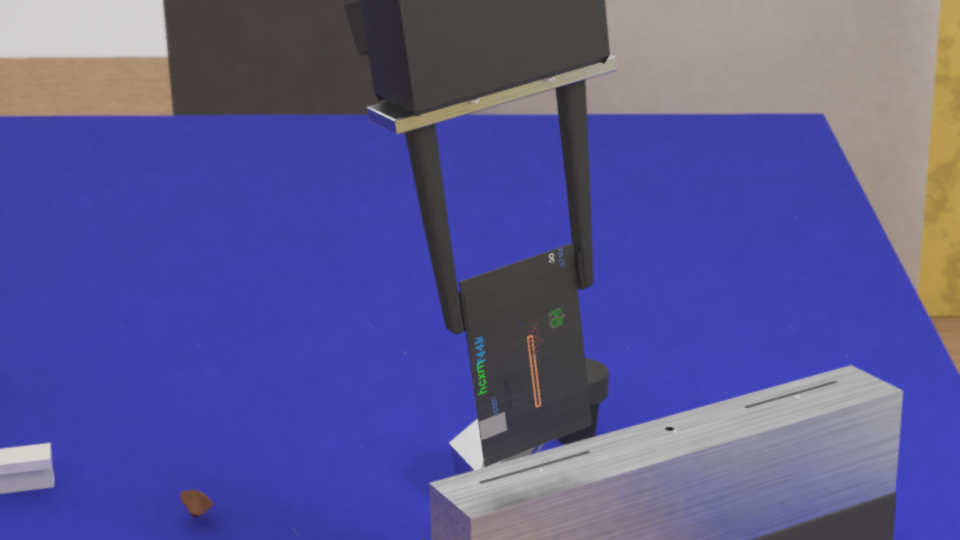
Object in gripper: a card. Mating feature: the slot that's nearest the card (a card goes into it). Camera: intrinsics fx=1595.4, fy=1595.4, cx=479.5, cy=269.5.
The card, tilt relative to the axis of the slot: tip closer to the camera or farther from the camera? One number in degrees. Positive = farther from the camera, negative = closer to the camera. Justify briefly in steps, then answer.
If it were straight, the card would be seen about 64° from end-on
It's seen about 60° from end-on
Its upper end leans 64 - 60 = 4° closer to the camera, so its tip points farther from the camera
Answer: +4

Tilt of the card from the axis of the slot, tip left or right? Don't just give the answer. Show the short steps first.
Tip at [539, 445]
50 mm back along its center line: [526, 341]
If it were straight, that would be at [537, 337]
The difference has a component of 11.6 px left
At about 2.4 px/mm, that's 11.6 / 2.4 = 4.8 mm
Its upper end leans asin(4.8 / 50) = 6° that way, so its tip points right
Answer: right

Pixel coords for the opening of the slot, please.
[535, 466]

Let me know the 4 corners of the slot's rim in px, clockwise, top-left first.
[478, 481], [588, 450], [591, 452], [481, 484]

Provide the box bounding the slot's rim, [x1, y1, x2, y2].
[478, 450, 591, 484]

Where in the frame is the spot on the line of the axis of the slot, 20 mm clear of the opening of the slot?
[535, 424]

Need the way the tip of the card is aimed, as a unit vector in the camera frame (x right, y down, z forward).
[0.12, 0.91, 0.40]

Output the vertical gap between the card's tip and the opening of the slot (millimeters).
11.6 mm

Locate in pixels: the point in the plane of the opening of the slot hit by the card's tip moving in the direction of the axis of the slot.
[539, 469]
